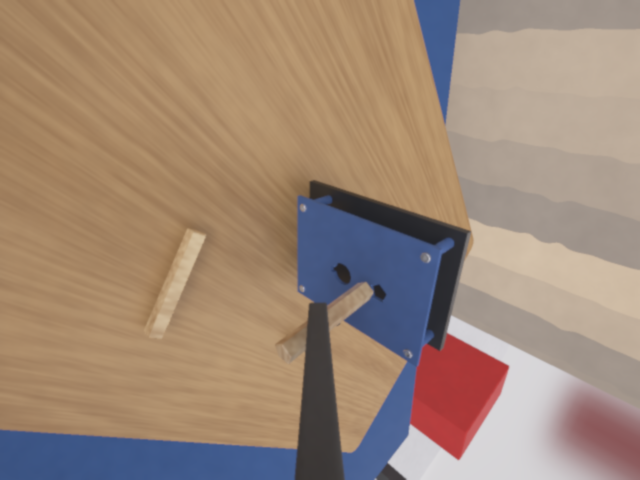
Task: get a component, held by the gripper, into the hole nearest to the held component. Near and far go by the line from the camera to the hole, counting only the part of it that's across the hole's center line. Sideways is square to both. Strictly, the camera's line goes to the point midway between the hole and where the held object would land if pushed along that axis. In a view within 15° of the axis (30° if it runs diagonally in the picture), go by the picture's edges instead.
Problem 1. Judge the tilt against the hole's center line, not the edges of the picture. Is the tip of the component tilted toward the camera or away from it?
toward

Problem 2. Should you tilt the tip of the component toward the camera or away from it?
away

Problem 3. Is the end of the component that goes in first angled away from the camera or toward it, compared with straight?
toward

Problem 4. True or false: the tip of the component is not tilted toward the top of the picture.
False

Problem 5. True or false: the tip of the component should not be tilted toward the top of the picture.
True

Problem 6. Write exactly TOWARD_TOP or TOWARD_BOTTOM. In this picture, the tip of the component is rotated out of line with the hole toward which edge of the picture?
TOWARD_TOP

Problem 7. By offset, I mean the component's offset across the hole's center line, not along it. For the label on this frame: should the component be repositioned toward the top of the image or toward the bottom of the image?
Bottom

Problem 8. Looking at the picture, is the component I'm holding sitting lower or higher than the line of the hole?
higher
